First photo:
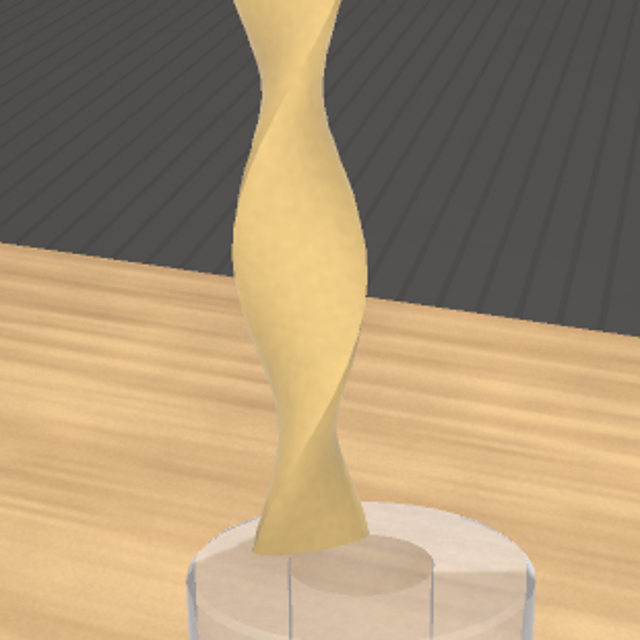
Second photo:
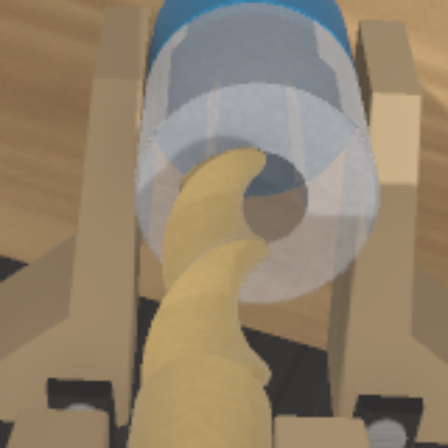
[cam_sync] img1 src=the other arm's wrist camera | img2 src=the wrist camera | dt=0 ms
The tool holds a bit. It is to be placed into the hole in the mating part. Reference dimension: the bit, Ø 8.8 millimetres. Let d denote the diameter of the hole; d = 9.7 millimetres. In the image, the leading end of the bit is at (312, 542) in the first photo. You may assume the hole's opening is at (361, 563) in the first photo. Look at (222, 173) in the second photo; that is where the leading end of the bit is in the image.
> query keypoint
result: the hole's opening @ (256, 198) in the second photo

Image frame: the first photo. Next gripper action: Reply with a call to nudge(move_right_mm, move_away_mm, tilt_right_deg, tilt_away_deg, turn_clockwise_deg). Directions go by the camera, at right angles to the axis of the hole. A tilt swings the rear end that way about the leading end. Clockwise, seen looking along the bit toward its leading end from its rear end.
nudge(3.3, -2.6, 2, -7, 0)
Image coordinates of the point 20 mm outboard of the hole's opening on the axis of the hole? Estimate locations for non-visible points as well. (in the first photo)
(361, 263)
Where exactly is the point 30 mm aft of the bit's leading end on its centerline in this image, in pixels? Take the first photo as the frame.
(292, 89)
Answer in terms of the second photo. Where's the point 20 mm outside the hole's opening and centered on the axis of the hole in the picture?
(262, 309)
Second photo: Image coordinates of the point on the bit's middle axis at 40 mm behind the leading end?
(206, 366)
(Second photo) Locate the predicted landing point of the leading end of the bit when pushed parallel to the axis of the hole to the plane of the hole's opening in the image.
(222, 171)
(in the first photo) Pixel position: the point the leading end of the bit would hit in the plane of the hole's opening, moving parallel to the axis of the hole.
(312, 547)
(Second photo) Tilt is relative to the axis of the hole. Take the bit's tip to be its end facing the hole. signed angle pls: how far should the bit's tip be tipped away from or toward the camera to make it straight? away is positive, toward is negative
-7°
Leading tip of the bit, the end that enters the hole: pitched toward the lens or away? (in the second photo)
Away
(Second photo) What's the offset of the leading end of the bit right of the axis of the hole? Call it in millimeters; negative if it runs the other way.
-3.1
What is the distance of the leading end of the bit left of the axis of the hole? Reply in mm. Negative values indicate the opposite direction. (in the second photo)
3.1
